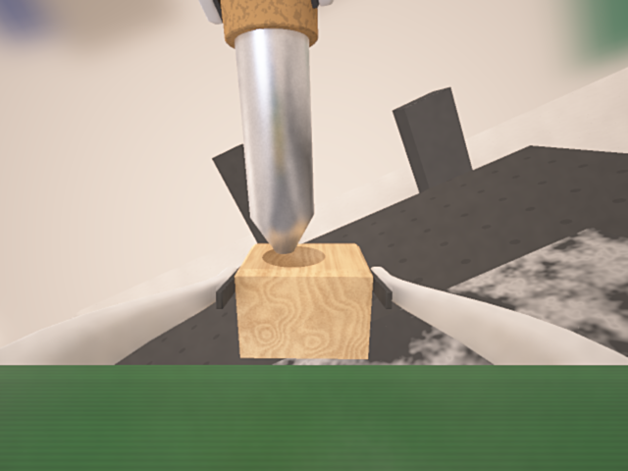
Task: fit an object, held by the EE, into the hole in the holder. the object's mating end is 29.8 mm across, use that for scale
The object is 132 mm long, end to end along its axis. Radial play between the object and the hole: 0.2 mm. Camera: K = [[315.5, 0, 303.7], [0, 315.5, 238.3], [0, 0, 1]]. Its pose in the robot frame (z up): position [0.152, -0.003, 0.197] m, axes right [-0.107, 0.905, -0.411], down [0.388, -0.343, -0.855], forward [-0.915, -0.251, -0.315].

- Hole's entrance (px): [293, 255]
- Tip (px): [284, 251]
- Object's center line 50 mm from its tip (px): [278, 143]
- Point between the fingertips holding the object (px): [270, 12]
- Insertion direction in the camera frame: [0.00, 0.96, 0.28]
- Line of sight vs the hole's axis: 70°
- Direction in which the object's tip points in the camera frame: [0.04, 0.96, 0.28]
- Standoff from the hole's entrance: 2.0 mm
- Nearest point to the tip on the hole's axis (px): [293, 252]
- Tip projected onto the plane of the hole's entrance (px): [284, 254]

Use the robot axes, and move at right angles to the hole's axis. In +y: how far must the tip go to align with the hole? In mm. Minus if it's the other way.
+4.2

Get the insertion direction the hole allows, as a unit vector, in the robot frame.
[0.11, -0.40, -0.91]

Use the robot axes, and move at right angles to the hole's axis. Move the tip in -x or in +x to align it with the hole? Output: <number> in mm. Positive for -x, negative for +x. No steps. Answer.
-1.1

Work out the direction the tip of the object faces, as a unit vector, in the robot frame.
[0.11, -0.36, -0.93]

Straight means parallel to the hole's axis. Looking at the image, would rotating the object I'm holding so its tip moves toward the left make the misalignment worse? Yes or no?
No

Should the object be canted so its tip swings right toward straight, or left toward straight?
Left

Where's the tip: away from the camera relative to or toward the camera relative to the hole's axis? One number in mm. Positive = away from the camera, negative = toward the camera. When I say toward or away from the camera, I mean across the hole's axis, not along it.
+1.8

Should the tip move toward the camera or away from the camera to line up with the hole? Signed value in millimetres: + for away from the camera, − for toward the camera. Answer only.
-1.8

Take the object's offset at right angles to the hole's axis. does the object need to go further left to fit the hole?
no

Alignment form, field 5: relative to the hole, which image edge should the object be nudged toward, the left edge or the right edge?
Right edge
